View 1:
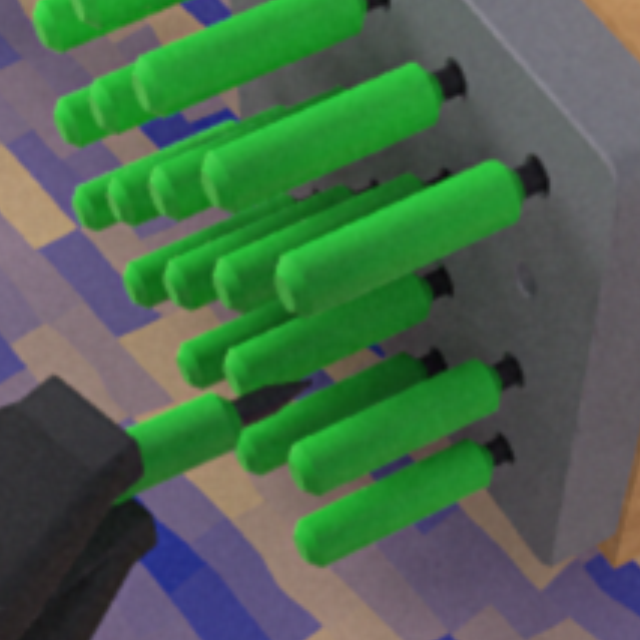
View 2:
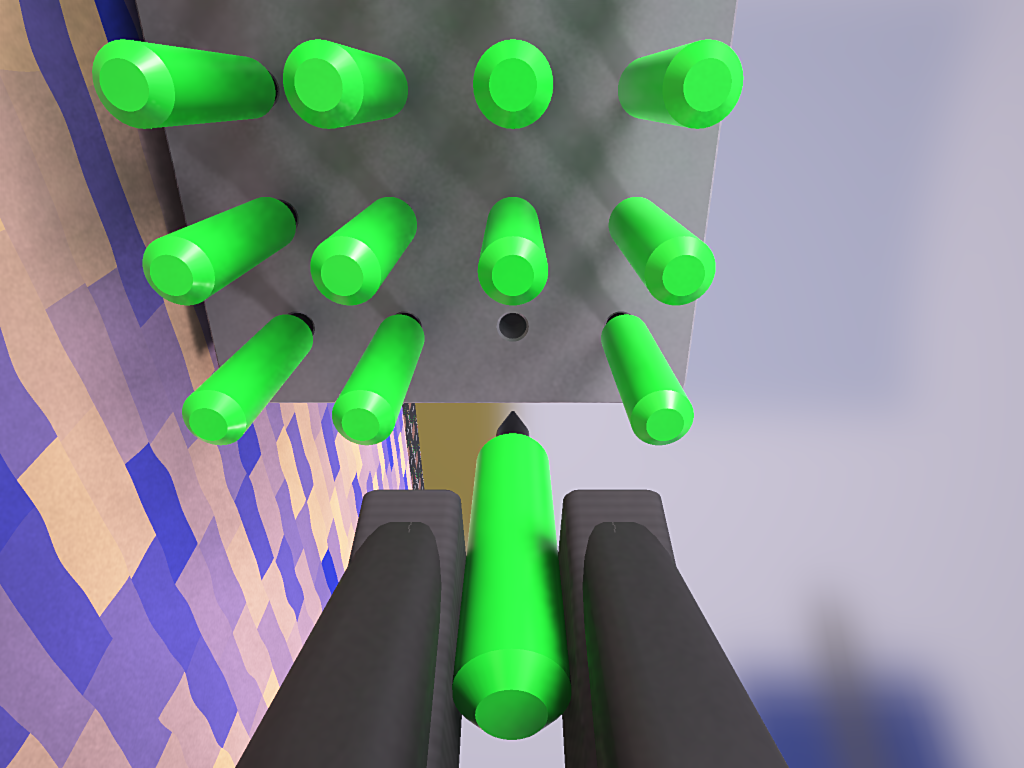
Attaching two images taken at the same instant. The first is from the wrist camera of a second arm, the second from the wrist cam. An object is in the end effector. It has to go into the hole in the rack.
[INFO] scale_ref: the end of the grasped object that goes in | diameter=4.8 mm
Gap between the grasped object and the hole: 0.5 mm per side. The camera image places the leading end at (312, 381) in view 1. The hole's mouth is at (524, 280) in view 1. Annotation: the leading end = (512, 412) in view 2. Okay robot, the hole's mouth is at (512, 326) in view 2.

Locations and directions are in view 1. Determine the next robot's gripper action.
It's lined up and straight, so slide it straight in.
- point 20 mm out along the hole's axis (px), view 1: (416, 331)
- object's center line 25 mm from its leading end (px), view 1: (166, 446)
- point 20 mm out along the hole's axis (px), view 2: (512, 364)
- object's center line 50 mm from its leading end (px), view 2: (511, 693)
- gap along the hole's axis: 38.8 mm
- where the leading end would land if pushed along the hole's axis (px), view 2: (512, 326)
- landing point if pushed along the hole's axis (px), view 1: (524, 280)
